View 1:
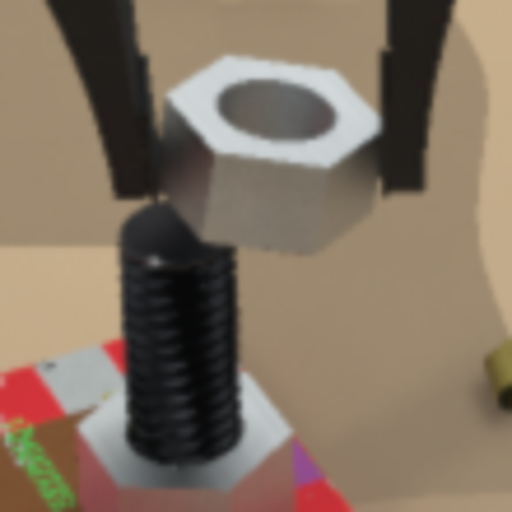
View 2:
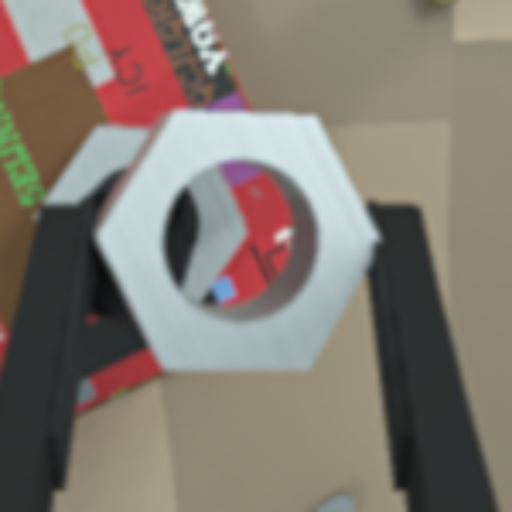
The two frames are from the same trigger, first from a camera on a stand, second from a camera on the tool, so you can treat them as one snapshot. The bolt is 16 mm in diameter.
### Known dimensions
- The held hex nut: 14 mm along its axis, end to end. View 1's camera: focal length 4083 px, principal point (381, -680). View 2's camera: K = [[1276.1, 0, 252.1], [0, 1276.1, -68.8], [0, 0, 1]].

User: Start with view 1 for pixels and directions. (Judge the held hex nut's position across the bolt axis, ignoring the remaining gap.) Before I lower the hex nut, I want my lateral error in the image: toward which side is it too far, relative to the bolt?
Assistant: The right.

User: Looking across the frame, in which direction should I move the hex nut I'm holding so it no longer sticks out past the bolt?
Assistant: To the left.

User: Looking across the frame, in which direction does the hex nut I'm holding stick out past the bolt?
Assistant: To the right.

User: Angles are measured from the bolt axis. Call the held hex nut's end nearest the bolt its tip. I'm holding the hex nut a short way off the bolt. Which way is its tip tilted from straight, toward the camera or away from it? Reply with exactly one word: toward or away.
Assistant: toward

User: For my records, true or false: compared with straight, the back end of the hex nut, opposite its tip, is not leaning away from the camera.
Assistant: False

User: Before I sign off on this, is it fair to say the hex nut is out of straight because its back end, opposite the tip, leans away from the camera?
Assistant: Yes

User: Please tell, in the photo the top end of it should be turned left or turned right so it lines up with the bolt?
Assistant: left

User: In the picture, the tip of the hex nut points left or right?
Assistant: left

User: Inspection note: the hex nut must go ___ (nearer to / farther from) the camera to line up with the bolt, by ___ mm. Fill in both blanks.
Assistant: Nearer to, 2 mm

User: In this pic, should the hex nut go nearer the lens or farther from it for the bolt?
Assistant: Nearer

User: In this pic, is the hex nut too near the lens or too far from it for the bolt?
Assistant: Too far
